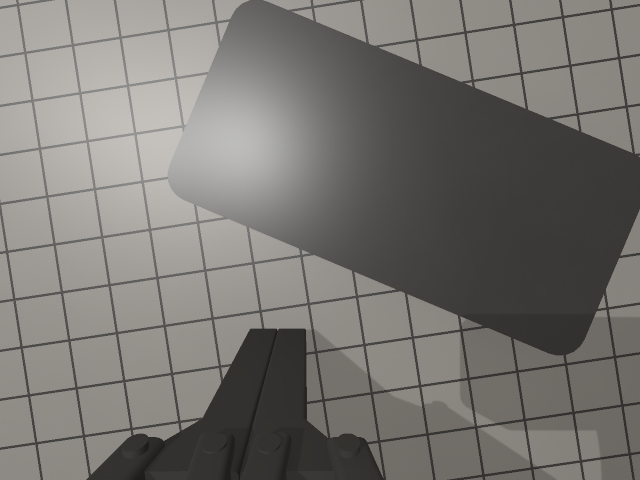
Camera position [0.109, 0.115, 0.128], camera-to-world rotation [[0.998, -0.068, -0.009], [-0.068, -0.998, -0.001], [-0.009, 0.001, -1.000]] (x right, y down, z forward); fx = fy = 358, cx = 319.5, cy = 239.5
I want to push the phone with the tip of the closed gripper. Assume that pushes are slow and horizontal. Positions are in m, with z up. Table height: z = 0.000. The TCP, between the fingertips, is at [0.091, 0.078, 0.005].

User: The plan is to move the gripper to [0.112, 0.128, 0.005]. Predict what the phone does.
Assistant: It slides, and turns clockwise by about 15° (seen from above).
